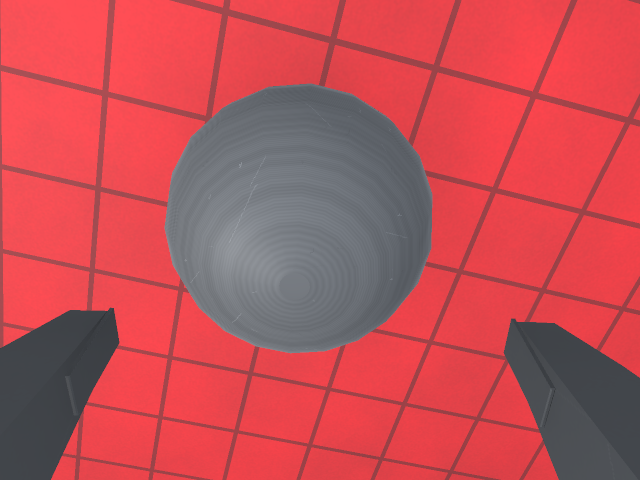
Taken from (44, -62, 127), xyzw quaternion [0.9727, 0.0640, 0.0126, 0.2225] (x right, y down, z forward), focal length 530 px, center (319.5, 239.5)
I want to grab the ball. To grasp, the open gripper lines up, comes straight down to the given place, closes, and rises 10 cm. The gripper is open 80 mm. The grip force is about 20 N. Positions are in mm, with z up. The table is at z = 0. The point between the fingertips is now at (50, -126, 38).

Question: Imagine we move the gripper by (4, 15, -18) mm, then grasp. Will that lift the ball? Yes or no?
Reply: Yes
